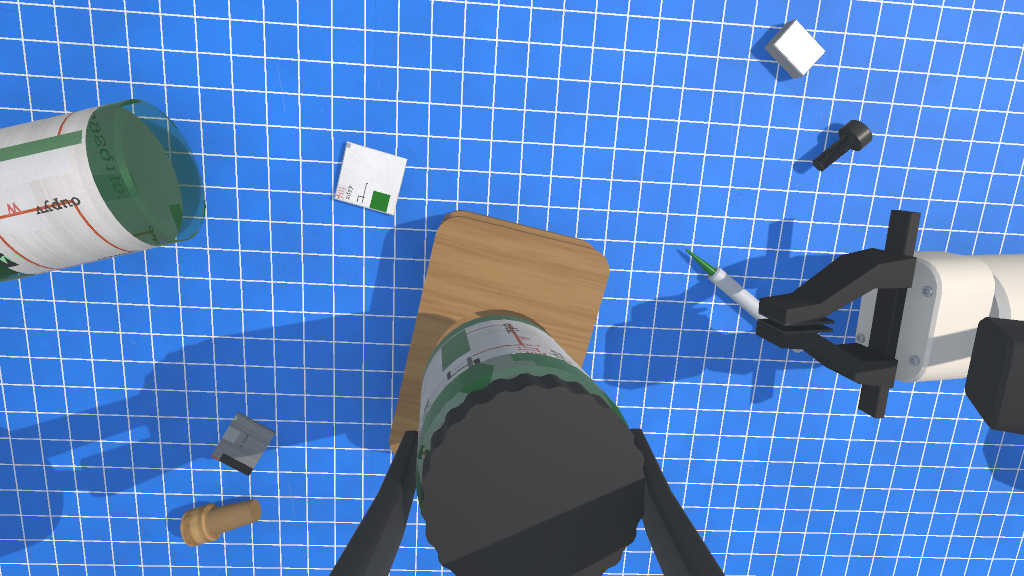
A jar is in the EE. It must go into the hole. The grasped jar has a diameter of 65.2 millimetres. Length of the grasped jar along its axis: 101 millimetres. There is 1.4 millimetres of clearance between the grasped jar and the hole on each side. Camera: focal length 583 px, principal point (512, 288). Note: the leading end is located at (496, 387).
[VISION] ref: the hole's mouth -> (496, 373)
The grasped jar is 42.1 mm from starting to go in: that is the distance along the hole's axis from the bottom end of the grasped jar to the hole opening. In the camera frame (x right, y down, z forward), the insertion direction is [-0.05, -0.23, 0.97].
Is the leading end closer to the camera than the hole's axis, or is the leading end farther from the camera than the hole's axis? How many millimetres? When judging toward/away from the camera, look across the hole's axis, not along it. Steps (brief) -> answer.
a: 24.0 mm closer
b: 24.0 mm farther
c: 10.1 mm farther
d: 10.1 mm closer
Leading end at (496, 387), hole at (496, 373)
Gap along the axis ≈ 42.1 mm
Pushed straight in, it lands at (494, 354)
Its miss has a component of 18.7 px closer to the camera
Scale that way ≈ 1.85 px/mm
Offset = 18.7 / 1.85 = 10.1 mm
So: d
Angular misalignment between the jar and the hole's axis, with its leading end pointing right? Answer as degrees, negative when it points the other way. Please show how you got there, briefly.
Leading end at (496, 387)
50 mm back along its center line: (511, 428)
If it were straight, that would be at (500, 443)
The difference has a component of 12.1 px right
At about 2.82 px/mm, that's 12.1 / 2.82 = 4.3 mm
Its tail end leans asin(4.3 / 50) = 5° that way, so its leading end points left
So: -5
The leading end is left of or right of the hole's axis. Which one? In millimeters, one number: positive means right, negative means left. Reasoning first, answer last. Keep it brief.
Leading end at (496, 387), hole at (496, 373)
Gap along the axis ≈ 42.1 mm
Pushed straight in, it lands at (494, 354)
Its miss has a component of 0.2 px left
Scale that way ≈ 1.96 px/mm
Offset = 0.2 / 1.96 = 0.1 mm
So: -0.1
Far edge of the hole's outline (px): (500, 433)
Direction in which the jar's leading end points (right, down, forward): [-0.13, -0.12, 0.98]
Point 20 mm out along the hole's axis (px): (497, 388)
